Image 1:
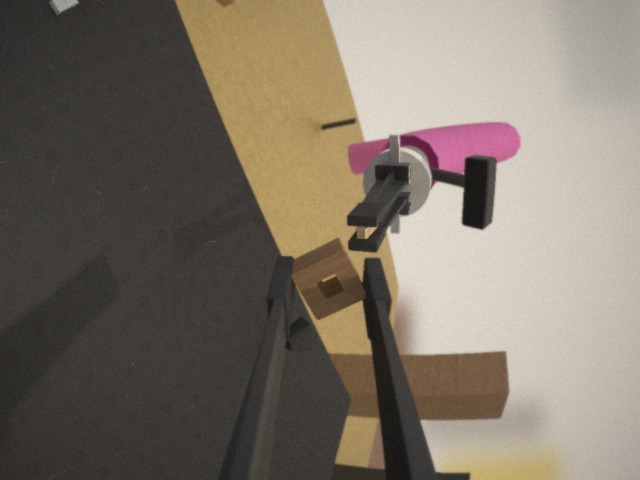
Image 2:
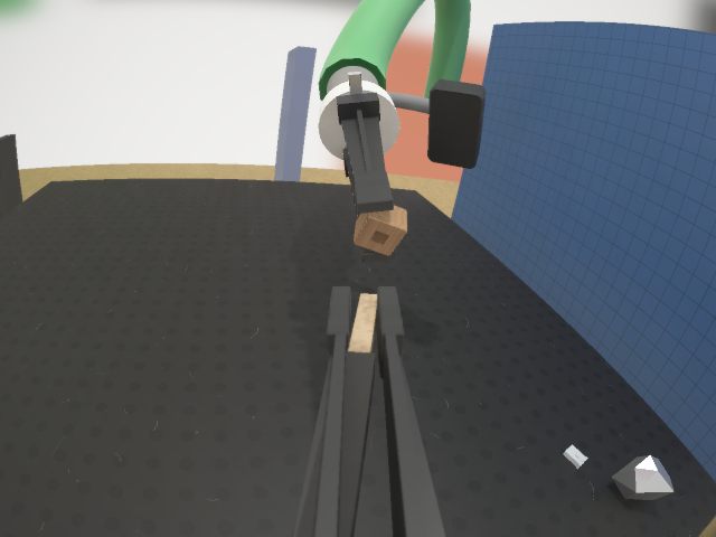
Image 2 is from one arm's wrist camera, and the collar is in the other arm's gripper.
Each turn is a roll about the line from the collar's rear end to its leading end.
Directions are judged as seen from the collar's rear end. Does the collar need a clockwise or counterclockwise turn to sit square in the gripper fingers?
clockwise
